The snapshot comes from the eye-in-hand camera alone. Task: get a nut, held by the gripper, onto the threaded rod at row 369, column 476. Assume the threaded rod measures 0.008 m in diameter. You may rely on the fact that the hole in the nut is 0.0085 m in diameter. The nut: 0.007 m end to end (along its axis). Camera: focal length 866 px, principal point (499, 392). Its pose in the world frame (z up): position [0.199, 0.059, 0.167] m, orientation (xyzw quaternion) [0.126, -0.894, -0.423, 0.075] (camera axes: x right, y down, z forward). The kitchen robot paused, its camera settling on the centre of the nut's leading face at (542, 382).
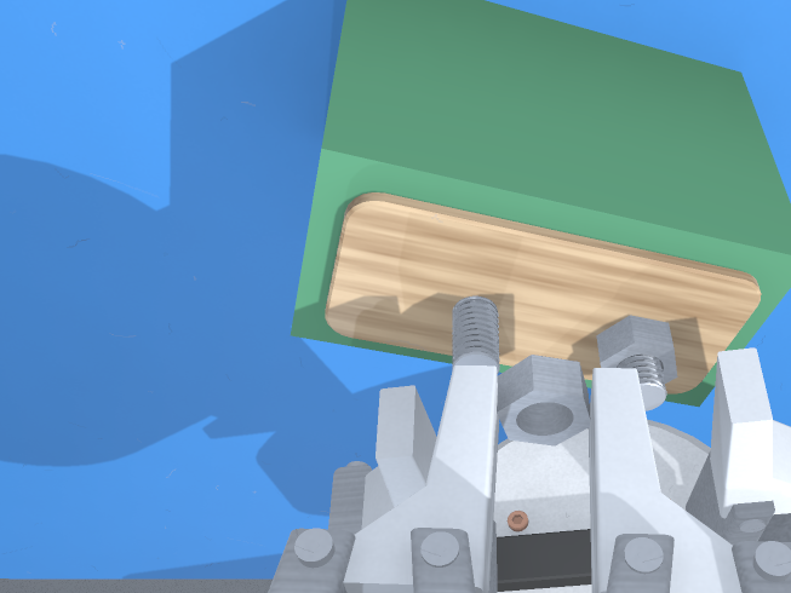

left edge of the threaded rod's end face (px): (452, 370)

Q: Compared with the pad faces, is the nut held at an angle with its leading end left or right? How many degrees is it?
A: left, 4°

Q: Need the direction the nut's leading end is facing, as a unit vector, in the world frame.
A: [0.01, -0.03, -1.00]

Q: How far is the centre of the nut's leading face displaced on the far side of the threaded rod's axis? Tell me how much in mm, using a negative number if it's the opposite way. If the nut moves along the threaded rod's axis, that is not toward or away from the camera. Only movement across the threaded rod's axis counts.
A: -5.4

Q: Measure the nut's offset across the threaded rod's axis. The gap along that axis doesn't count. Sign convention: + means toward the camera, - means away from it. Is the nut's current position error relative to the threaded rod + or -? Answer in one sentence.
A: The error is +.
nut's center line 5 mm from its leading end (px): (544, 409)
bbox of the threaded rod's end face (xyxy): [452, 353, 499, 384]
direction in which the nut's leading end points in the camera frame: [-0.03, -0.79, 0.61]

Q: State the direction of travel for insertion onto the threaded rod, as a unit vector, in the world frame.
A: [0.00, 0.00, -1.00]

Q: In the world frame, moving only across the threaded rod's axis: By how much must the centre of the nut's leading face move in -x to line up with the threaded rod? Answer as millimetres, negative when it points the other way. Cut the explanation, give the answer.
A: -8.0

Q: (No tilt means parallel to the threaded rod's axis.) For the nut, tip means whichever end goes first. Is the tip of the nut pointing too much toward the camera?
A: Yes

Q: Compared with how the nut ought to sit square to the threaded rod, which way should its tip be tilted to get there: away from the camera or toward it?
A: Away from the camera

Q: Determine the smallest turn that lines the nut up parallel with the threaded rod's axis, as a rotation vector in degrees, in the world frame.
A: [2, 1, 0]
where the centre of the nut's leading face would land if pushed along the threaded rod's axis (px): (539, 344)

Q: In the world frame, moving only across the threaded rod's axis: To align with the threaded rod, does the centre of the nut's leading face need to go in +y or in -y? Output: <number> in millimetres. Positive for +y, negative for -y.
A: 8.4
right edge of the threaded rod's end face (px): (499, 368)
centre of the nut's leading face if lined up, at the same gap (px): (476, 407)
